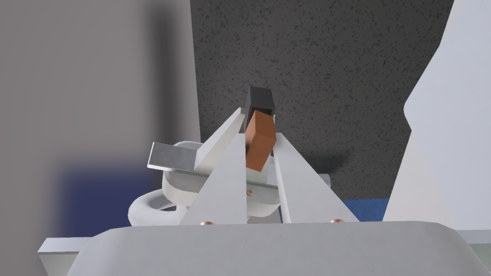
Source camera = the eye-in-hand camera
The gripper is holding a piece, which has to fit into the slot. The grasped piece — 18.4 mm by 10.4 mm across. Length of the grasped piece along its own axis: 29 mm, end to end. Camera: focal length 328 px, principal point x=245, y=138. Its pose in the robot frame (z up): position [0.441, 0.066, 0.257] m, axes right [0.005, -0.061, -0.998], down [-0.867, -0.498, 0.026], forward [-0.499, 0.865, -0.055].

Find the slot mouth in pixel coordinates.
x=259, y=123
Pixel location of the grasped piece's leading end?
x=257, y=127
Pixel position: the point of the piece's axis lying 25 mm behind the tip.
x=258, y=149
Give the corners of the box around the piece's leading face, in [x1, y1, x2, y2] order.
[243, 110, 271, 143]
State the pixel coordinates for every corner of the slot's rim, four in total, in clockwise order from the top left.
x=252, y=106, x=272, y=109, x=265, y=139, x=246, y=137
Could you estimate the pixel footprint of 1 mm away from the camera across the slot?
1.6
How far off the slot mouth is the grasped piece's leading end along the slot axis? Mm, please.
8.3 mm
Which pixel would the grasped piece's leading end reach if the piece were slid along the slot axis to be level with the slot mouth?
x=256, y=120
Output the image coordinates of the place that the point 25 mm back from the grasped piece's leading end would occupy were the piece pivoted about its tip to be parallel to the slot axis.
x=259, y=152
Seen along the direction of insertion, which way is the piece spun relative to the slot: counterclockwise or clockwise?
It's spun clockwise.
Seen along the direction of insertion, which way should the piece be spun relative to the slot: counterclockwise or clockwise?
It should be spun counterclockwise.
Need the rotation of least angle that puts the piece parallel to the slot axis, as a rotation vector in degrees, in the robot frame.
[2, 0, -4]
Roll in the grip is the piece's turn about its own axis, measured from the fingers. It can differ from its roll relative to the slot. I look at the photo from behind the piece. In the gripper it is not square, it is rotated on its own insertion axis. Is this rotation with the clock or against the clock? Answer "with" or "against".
with
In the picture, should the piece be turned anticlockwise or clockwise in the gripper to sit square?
anticlockwise
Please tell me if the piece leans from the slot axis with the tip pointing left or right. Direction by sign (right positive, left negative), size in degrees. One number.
1.5
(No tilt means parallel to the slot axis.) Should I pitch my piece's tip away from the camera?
No.
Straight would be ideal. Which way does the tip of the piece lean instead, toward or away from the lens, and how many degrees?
Away from the lens, 4.1°
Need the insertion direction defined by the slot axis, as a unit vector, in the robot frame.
[0.00, 1.00, -0.05]
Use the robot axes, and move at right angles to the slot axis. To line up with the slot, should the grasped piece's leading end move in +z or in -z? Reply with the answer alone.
-z
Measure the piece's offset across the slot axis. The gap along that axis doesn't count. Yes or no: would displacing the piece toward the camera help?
No
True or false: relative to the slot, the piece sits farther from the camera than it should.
False
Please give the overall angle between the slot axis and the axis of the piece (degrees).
4.3°
